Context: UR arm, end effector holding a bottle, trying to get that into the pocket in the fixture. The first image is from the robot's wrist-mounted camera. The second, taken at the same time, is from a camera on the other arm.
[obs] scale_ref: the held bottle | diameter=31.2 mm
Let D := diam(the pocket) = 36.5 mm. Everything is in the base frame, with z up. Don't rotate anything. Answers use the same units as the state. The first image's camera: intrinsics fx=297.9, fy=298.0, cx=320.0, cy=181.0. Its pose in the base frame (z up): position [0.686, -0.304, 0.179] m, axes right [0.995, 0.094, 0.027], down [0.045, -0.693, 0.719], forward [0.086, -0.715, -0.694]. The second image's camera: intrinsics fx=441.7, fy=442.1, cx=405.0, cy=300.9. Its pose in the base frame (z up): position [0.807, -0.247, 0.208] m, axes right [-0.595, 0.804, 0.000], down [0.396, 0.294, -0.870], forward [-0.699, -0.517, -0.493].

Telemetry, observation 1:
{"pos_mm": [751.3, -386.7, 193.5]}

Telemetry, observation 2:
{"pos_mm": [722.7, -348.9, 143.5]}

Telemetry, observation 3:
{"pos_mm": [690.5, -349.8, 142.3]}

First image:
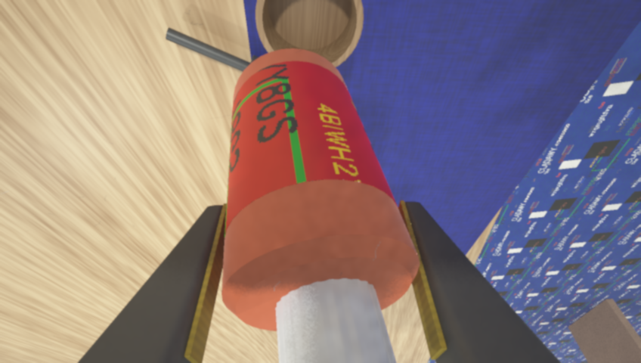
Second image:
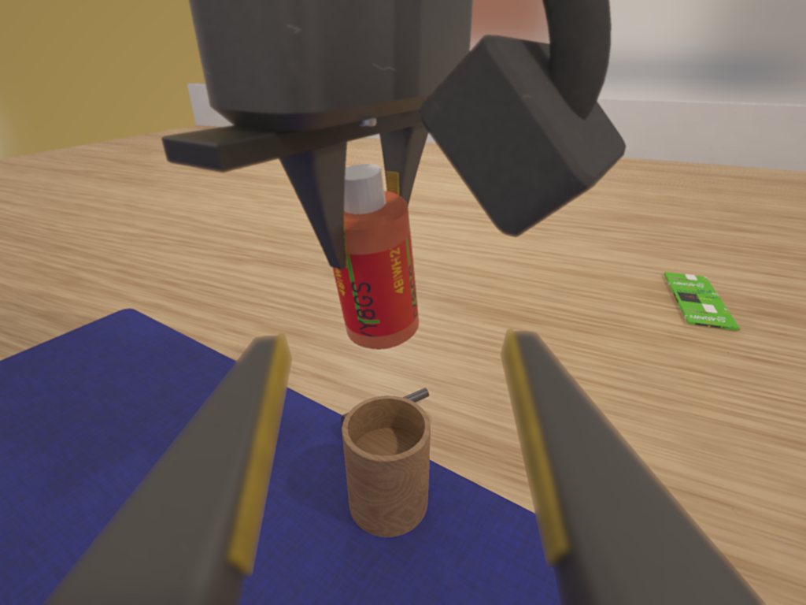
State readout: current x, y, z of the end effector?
[690.5, -349.8, 142.3]

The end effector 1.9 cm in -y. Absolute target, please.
[690.5, -368.8, 142.3]

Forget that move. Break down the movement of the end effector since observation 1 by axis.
[-60.8, 36.9, -51.2]
